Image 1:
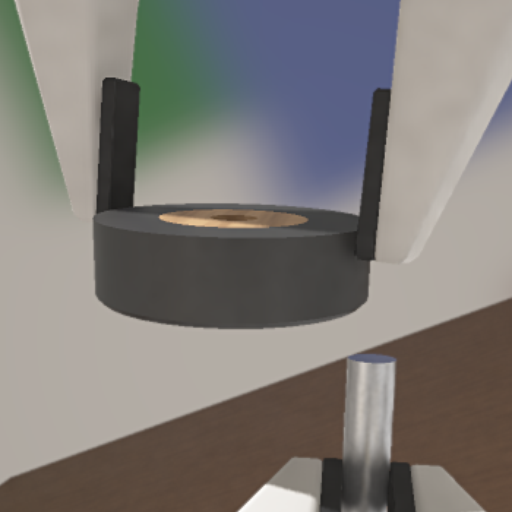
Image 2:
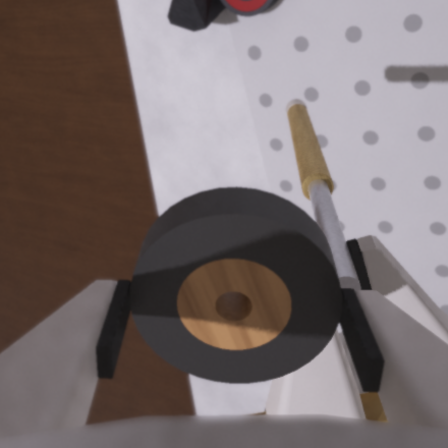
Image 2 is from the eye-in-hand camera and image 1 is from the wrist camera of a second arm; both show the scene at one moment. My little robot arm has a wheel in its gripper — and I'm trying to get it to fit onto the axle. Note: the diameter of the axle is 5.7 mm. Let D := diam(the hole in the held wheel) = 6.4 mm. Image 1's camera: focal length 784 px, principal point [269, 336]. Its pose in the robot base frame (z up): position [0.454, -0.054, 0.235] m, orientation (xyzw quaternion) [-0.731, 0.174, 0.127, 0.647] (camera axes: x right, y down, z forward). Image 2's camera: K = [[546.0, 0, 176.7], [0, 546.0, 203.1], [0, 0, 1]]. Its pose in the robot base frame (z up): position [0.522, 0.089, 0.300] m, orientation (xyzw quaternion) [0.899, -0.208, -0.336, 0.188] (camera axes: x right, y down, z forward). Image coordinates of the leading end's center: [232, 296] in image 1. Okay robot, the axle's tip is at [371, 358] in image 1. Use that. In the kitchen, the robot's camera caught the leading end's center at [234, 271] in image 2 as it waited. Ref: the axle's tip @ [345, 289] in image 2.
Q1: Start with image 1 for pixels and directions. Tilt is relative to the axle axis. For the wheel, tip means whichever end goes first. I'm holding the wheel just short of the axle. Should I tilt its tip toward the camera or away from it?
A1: Toward the camera.
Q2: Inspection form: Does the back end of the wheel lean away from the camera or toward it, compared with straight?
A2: The back end leans 6° toward the camera.
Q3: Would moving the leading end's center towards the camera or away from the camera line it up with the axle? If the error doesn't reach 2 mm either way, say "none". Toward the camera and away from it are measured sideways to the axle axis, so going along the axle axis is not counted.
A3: towards
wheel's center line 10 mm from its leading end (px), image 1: [233, 222]
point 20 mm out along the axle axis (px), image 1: [381, 187]
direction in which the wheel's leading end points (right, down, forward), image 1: [-0.02, 0.96, 0.27]
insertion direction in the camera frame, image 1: [-0.03, 0.99, 0.17]
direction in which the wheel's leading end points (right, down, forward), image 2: [0.10, -0.47, 0.88]
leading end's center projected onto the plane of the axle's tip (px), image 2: [235, 258]
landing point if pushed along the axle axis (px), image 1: [231, 334]
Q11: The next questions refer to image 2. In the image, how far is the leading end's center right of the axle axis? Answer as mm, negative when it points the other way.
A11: -20.6
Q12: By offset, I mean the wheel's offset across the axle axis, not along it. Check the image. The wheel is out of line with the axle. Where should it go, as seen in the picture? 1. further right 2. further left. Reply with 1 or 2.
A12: 1
